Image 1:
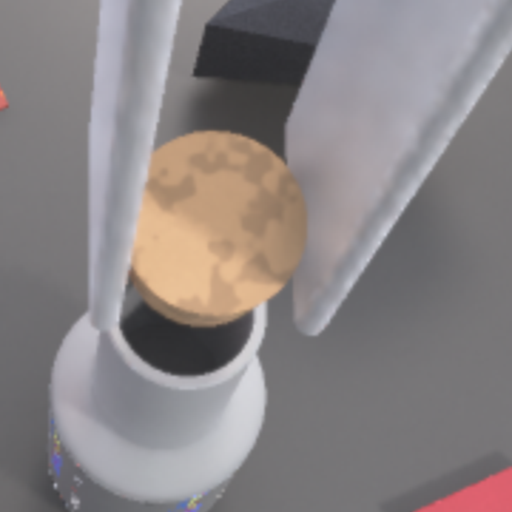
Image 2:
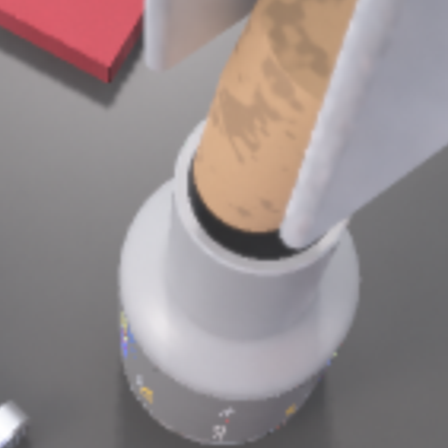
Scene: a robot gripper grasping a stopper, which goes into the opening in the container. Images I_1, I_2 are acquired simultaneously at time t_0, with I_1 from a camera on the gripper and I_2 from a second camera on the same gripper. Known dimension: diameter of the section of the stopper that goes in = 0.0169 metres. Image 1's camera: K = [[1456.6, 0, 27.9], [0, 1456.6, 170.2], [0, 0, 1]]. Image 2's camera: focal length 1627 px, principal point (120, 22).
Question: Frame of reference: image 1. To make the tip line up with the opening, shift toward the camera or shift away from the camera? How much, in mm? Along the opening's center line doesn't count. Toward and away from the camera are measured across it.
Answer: toward, 2.3 mm
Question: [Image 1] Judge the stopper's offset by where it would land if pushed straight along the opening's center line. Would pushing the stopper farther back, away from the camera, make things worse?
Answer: Yes
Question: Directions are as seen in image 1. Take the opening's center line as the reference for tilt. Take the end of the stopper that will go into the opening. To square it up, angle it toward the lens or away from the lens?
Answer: Toward the lens
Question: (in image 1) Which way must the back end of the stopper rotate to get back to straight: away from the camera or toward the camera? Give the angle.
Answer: Away from the camera, 11°
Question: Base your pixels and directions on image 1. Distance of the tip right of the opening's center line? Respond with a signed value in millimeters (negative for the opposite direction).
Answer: -0.7
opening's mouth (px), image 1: (185, 308)
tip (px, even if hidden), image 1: (192, 269)
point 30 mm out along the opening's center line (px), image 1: (212, 229)
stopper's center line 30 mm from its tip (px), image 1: (208, 233)
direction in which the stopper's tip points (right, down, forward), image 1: [0.05, 0.19, 0.98]
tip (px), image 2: (253, 173)
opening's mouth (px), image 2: (264, 184)
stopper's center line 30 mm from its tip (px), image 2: (336, 57)
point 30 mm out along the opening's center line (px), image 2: (289, 96)
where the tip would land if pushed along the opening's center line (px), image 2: (247, 196)
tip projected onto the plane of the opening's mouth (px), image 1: (185, 290)
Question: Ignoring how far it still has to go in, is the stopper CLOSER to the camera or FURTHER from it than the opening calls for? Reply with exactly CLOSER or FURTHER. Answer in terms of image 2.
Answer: CLOSER
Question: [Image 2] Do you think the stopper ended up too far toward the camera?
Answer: Yes
